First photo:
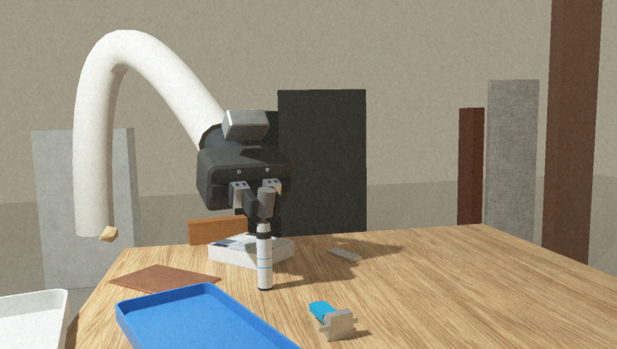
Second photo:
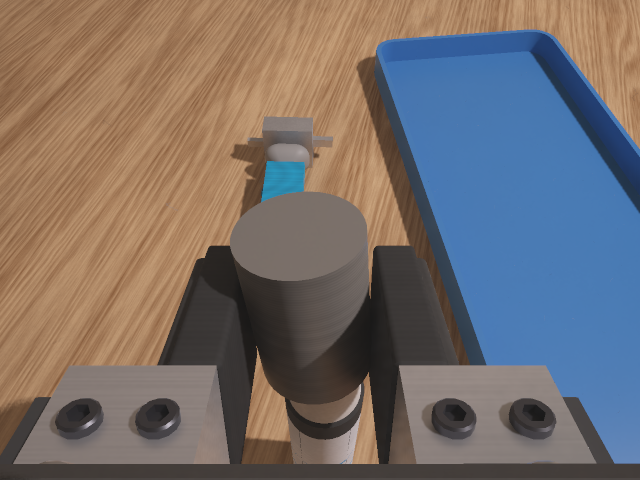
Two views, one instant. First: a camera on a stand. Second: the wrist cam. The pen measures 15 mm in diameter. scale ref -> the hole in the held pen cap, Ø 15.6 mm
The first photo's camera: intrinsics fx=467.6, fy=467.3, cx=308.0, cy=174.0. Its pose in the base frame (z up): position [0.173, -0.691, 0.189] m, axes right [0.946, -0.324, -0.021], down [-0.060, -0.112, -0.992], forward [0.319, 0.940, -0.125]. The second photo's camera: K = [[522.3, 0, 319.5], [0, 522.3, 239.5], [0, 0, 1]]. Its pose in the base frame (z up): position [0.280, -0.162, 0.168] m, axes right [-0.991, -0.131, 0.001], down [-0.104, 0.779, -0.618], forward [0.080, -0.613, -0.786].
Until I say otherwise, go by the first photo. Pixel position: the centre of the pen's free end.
[263, 217]
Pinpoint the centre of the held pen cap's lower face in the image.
[263, 214]
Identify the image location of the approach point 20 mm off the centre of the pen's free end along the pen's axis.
[262, 199]
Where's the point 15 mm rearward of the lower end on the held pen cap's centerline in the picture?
[265, 201]
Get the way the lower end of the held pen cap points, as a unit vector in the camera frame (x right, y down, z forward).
[-0.14, 0.96, 0.25]
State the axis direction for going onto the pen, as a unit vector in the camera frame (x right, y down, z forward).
[0.02, 0.99, 0.13]
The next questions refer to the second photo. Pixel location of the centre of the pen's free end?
[324, 354]
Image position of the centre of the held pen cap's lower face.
[317, 356]
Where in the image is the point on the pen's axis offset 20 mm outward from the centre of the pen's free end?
[325, 295]
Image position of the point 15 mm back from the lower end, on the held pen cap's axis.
[308, 298]
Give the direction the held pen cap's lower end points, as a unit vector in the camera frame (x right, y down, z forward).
[0.09, 0.75, 0.65]
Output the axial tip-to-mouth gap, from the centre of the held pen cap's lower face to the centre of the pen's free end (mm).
2.4
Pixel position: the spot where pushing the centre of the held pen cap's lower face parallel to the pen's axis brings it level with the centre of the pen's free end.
[317, 362]
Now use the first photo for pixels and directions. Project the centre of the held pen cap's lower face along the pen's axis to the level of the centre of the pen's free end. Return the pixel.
[263, 217]
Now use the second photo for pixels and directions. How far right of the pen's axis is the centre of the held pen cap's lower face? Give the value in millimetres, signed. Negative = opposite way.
-1.4
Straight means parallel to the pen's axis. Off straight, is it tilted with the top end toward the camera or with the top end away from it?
Top away
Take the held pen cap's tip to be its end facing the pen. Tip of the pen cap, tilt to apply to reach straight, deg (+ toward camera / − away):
-11°
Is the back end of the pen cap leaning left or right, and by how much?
Left, 5°
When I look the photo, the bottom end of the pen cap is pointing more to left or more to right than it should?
right
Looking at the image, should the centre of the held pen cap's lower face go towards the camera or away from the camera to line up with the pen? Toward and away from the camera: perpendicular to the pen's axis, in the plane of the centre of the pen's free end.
Away
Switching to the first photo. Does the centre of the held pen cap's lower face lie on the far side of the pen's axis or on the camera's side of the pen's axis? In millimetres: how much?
2.0 mm to the far side
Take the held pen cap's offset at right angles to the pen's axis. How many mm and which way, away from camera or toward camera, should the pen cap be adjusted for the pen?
2.0 mm toward the camera.
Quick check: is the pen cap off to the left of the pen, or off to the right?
It's off to the right.
